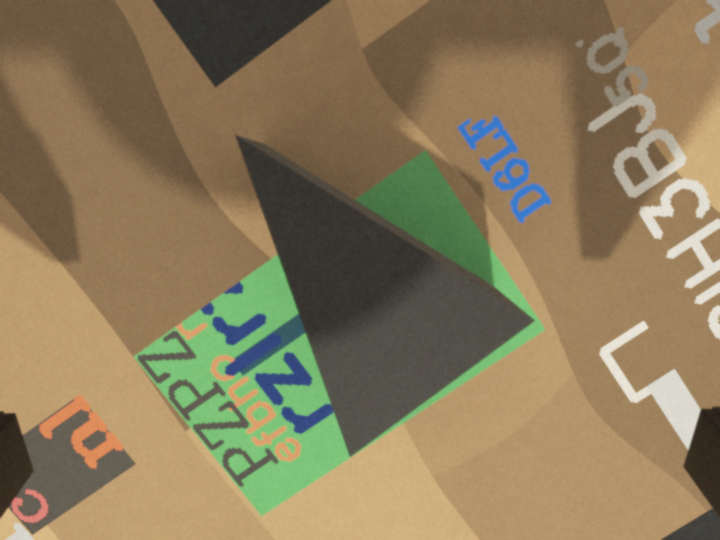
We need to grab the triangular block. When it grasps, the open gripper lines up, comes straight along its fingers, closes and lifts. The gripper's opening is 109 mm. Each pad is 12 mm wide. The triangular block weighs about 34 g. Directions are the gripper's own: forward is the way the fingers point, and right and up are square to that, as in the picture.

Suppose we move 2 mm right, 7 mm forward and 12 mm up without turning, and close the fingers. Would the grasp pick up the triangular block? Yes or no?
No

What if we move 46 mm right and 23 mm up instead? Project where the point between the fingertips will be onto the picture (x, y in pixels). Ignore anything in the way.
(667, 314)

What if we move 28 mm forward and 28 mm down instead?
(359, 449)
